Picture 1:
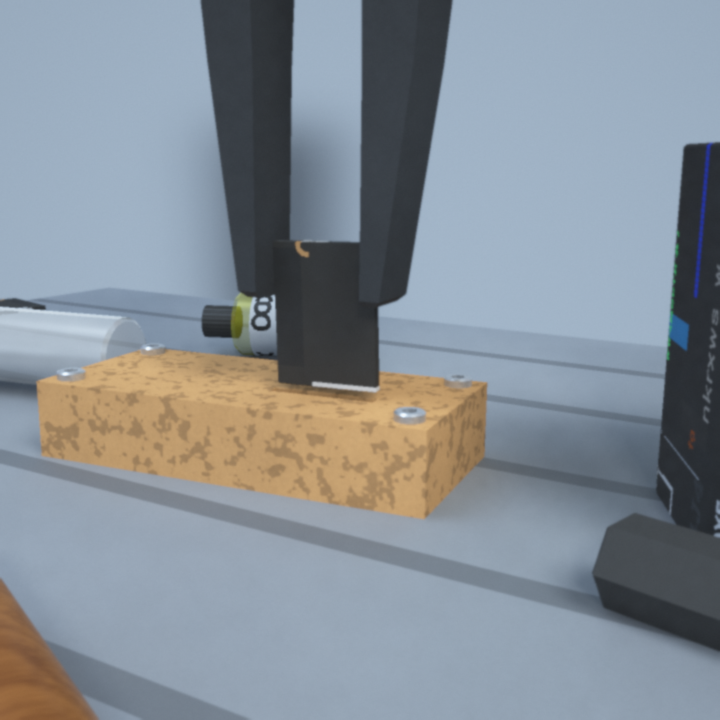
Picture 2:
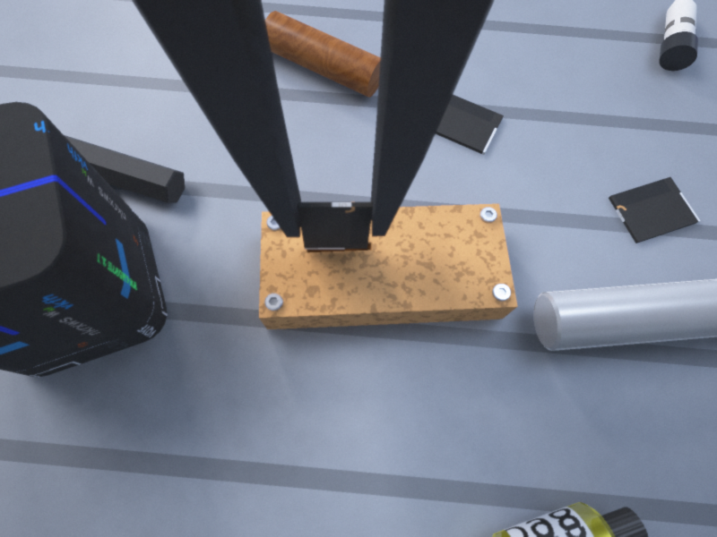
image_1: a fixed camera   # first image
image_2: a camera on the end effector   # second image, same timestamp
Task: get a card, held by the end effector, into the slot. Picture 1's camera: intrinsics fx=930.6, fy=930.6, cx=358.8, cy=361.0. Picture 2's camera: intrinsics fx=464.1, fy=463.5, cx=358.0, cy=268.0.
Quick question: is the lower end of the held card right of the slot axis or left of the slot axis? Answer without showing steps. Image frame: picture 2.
left
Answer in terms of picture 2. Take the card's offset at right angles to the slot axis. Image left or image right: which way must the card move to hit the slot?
Image right
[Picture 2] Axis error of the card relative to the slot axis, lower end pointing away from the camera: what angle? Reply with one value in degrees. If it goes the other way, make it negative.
-1
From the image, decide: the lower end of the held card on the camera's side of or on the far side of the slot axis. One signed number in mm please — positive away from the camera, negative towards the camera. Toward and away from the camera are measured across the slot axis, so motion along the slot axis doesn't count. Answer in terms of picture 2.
0
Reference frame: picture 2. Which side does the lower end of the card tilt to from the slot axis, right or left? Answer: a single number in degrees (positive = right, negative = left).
-1
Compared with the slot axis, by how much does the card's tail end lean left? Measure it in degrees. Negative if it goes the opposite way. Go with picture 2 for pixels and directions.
-1
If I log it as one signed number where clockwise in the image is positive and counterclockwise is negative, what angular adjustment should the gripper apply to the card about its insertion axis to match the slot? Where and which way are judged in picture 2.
-2°
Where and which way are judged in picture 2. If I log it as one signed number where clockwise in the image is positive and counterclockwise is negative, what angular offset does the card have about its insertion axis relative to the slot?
2°
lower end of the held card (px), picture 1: (328, 386)
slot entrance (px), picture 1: (322, 394)
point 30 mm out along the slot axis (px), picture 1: (322, 258)
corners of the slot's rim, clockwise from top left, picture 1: (269, 390), (275, 387), (377, 398), (371, 402)
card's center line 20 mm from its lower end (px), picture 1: (325, 297)
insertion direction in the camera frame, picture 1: [-0.01, 0.98, 0.21]
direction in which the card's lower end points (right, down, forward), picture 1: [0.02, 0.97, 0.23]
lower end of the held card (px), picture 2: (335, 246)
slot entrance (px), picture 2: (339, 247)
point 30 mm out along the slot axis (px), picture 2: (337, 210)
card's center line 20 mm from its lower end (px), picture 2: (335, 222)
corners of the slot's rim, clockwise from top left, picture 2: (306, 245), (371, 242), (371, 249), (306, 252)
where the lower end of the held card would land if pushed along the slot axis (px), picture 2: (336, 248)
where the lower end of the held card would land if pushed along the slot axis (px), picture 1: (328, 394)
